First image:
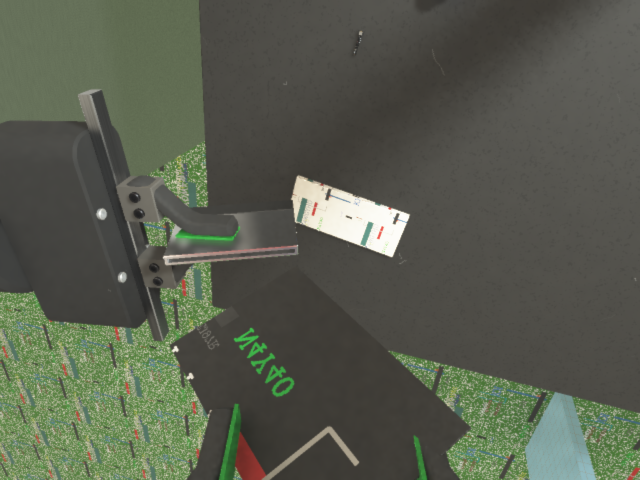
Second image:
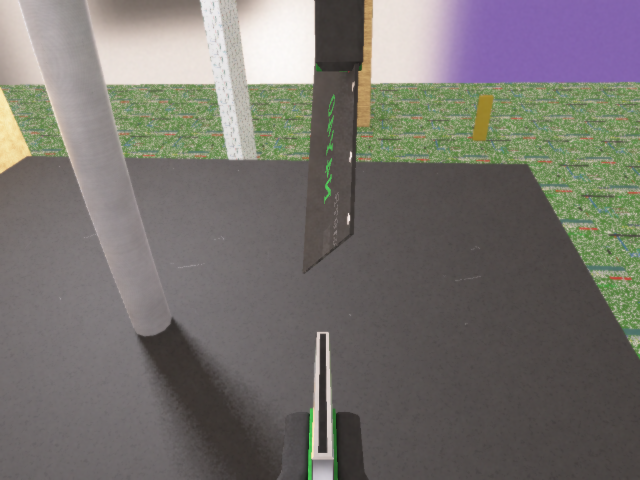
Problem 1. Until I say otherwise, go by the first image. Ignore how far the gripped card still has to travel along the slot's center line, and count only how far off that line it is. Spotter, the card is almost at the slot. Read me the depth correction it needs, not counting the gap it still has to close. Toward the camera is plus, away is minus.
-1 mm
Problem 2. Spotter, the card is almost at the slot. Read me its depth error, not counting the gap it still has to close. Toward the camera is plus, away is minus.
+1 mm
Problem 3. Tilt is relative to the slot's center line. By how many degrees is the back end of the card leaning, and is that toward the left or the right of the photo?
29°, toward the right.
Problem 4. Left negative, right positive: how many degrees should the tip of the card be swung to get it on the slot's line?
29°
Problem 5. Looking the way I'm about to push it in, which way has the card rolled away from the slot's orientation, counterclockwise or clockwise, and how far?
Counterclockwise, 12°.
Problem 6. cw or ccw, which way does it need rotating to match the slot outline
cw
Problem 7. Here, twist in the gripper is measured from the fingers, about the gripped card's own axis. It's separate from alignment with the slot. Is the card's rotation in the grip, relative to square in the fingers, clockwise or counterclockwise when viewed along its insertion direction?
Counterclockwise
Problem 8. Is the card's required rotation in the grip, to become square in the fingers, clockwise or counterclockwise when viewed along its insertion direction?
Clockwise
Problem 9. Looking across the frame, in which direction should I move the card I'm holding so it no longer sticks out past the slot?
To the left.
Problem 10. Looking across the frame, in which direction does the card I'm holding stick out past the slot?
To the right.
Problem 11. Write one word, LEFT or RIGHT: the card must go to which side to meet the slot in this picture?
LEFT
